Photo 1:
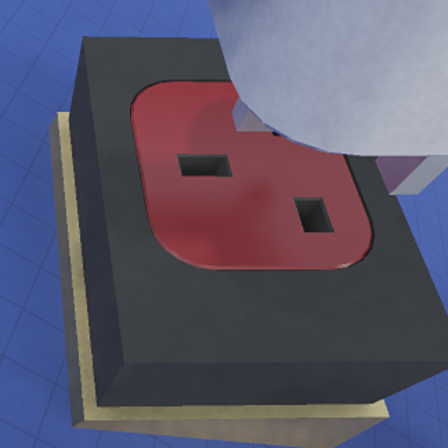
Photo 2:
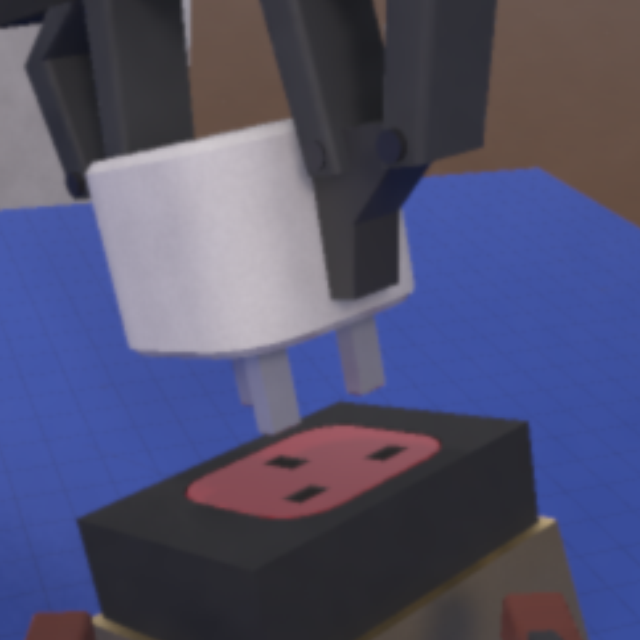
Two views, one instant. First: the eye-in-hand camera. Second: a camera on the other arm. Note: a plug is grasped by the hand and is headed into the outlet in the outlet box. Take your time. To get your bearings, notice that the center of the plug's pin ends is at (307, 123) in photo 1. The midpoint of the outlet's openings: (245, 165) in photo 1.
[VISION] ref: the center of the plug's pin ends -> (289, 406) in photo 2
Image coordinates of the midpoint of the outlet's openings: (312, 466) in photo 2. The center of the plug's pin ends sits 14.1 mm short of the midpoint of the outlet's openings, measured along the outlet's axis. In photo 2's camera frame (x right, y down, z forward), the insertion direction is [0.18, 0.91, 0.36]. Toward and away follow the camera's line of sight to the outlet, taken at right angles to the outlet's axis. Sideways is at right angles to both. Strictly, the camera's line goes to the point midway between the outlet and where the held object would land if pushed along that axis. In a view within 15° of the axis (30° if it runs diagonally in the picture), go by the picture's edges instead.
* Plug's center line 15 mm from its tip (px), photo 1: (370, 30)
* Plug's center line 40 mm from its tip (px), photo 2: (244, 184)
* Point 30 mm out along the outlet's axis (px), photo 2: (284, 314)
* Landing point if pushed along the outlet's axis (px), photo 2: (302, 477)
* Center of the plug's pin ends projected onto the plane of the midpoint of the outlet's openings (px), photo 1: (263, 186)

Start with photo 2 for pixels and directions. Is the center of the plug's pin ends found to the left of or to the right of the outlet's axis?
Left

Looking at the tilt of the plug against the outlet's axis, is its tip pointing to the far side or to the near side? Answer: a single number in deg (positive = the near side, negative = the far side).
1

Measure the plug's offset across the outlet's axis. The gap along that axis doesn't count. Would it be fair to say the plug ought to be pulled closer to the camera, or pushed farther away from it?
pushed

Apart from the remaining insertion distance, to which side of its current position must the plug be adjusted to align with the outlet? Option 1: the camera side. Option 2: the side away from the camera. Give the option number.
2

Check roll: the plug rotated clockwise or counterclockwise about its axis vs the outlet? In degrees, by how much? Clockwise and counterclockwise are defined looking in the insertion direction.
0°

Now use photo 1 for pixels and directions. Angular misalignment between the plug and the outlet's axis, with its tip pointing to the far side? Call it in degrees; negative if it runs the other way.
1

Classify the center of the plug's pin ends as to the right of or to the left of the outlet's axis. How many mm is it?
Right, 4.7 mm

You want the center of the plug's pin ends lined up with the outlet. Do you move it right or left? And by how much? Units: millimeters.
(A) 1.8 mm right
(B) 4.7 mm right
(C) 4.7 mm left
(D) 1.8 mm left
C

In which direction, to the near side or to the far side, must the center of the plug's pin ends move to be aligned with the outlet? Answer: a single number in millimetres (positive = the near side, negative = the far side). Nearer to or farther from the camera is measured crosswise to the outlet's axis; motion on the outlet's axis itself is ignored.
-2.6

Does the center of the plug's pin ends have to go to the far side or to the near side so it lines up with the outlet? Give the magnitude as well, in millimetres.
Far side, 2.6 mm
